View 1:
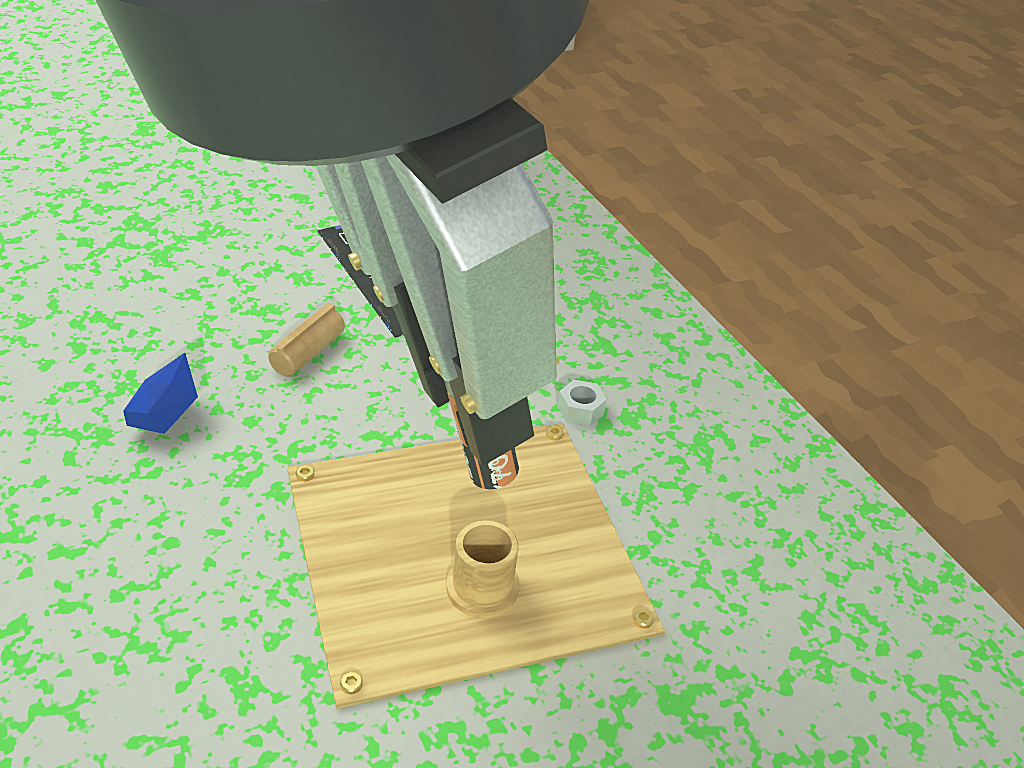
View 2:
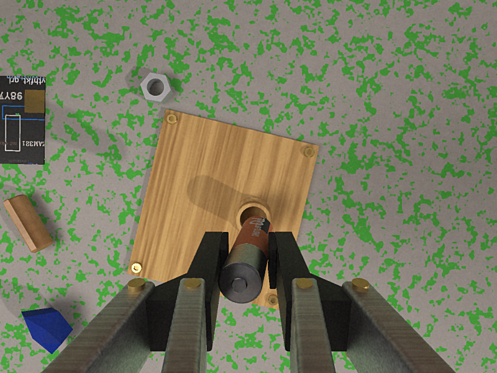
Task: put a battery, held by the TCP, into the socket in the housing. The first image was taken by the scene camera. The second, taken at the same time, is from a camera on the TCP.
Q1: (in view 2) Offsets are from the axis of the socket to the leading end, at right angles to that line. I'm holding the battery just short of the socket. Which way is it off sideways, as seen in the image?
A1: Right.

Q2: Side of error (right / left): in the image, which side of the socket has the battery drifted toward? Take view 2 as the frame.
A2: Right

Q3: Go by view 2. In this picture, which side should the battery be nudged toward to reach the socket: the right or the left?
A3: It should be nudged toward the left.

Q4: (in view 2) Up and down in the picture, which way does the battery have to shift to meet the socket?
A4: Up

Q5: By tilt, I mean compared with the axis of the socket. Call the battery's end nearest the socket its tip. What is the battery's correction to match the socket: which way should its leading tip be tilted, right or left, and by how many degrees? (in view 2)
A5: Left, 8.2 degrees

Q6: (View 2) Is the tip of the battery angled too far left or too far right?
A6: Too far right

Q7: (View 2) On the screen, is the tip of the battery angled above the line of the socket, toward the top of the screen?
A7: Yes

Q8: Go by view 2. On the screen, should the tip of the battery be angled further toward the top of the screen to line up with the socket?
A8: No

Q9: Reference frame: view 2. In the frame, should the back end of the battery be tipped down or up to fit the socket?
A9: up
